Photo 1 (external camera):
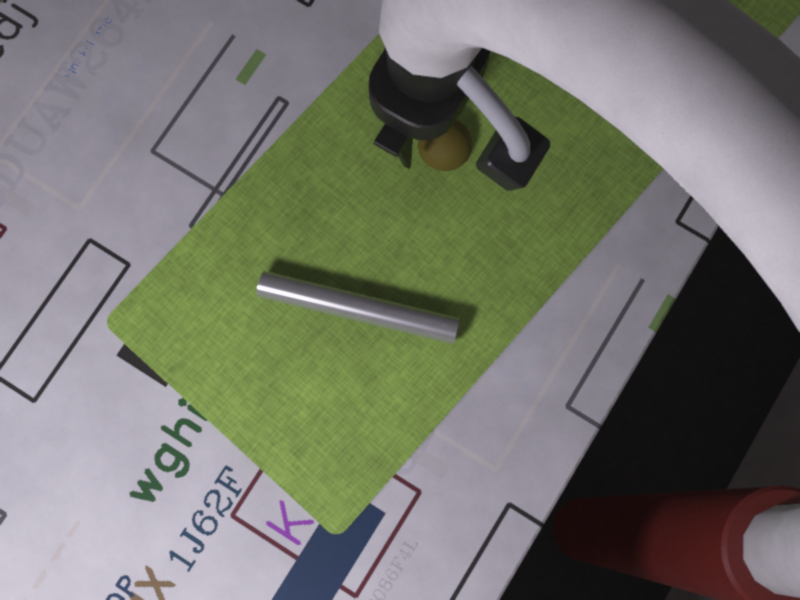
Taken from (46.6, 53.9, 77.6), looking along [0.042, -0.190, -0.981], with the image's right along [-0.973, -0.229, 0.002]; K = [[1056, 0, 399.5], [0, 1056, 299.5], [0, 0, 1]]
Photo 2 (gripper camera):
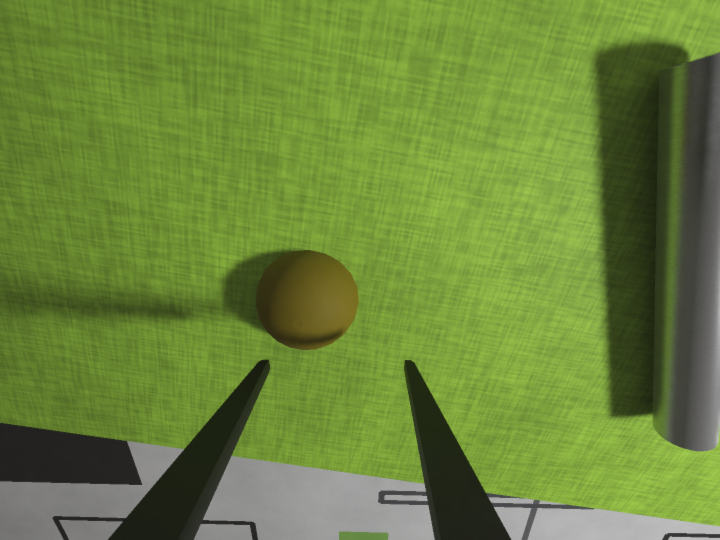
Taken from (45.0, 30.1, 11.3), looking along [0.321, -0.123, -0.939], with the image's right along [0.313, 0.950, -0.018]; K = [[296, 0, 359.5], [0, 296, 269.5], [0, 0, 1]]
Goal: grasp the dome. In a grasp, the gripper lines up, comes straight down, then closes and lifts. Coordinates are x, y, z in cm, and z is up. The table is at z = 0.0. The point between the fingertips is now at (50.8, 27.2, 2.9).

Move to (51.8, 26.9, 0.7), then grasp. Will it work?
No.

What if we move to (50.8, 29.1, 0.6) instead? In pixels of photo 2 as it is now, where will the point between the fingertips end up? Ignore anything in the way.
(386, 315)

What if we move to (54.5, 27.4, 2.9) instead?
(373, 438)

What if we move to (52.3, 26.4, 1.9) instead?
(332, 382)

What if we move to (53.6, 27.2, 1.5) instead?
(362, 394)

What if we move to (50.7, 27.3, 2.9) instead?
(337, 359)
